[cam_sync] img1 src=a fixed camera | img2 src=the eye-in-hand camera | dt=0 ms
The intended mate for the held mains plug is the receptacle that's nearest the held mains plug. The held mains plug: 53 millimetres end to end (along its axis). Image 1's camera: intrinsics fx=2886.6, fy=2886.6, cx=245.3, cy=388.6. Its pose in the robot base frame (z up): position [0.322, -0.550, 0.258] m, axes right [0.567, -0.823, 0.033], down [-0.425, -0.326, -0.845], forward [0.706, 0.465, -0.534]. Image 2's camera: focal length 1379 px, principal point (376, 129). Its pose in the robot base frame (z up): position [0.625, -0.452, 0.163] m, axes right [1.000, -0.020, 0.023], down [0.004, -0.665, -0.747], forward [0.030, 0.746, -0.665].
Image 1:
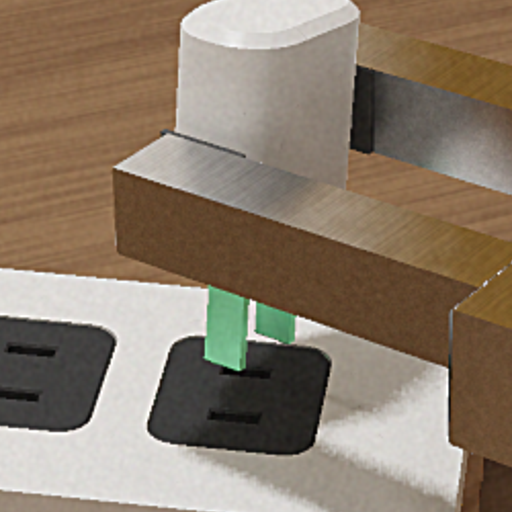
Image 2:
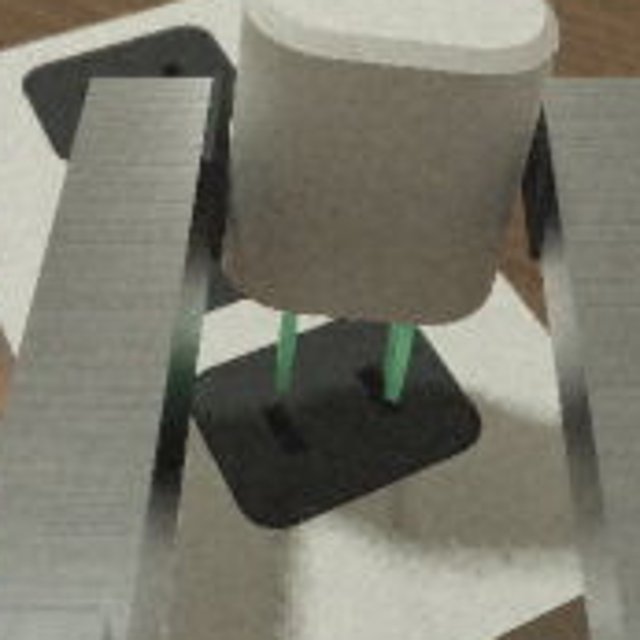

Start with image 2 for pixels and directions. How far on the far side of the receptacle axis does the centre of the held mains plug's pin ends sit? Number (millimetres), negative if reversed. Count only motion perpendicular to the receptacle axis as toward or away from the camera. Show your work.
Image 2: lower end at (336, 376), receptacle at (332, 408)
Image 1: lower end at (249, 351), receptacle at (240, 393)
Let g be the gap along the axis, d the offset away from image 2's camera, and s the offset to the right in image 2
s ≈ 0.5 mm
In image 2 it looks 3.7 mm out along the axis: 0.6 g + 0.8 d = 3.7
In image 1 it looks 1.1 mm across the axis (right is positive): -0.83 d + 0.55 s = 1.1
Solving: g = 7.5 mm, d = -1.0 mm
So: -1.0
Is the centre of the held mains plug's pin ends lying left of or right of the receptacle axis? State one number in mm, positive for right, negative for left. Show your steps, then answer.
Lower end at (336, 376), receptacle at (332, 408)
Gap along the axis ≈ 7.4 mm
Pushed straight in, it lands at (336, 415)
Its miss has a component of 3.9 px right
Scale that way ≈ 8.38 px/mm
Offset = 3.9 / 8.38 = 0.5 mm
So: 0.5
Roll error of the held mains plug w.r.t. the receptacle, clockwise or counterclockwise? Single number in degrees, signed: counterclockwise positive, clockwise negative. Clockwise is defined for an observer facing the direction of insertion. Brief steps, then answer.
Across its lower end, its midline runs from (275, 371) to (397, 381)
Matched to the receptacle, that would run from (281, 394) to (390, 359)
So it's rolled about 28° clockwise
So: -28
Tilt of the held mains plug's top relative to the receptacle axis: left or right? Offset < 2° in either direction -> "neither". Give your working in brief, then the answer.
Lower end at (336, 376)
50 mm back along its center line: (400, 21)
If it were straight, that would be at (339, 33)
The difference has a component of 61.9 px right
At about 10.85 px/mm, that's 61.9 / 10.85 = 5.7 mm
Its top leans asin(5.7 / 50) = 7° that way, so its lower end points left
So: right
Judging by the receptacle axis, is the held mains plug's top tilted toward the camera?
no
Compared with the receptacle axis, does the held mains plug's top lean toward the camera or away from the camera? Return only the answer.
away
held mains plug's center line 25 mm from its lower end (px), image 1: (260, 193)
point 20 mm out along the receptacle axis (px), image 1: (245, 277)
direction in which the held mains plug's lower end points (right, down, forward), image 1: [-0.06, 0.90, 0.43]
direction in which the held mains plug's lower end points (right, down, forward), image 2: [-0.14, 0.77, 0.62]
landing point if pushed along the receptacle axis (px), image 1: (248, 394)
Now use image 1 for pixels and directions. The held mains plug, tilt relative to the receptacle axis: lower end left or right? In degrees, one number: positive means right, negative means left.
-1
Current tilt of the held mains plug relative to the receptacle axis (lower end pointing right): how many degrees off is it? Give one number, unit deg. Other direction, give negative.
-1
